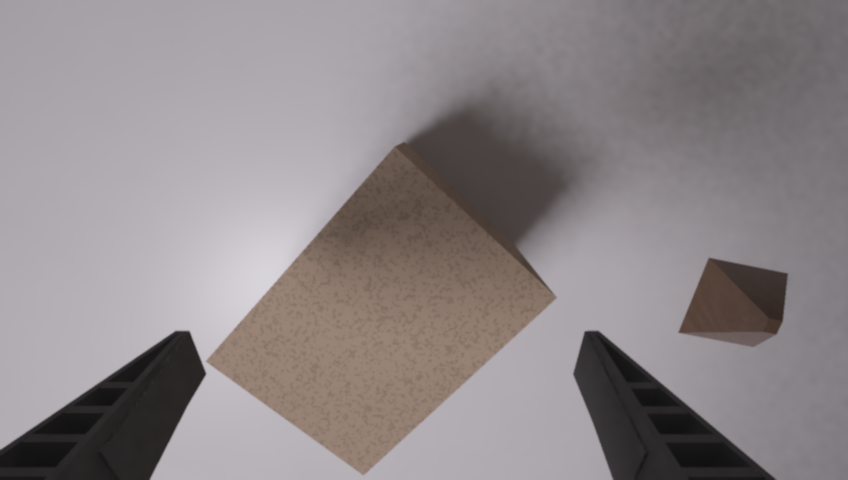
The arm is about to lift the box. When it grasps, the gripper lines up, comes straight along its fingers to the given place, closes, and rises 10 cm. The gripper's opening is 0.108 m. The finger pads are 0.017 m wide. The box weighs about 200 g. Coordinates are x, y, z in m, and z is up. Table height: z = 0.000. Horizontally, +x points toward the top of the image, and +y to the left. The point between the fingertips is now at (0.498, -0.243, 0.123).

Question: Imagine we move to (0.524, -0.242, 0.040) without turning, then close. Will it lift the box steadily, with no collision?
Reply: No.

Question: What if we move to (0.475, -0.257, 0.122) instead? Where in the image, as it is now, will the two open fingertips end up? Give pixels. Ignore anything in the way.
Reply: (258, 418) and (617, 419)

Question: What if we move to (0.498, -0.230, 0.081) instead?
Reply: (224, 294) and (503, 295)
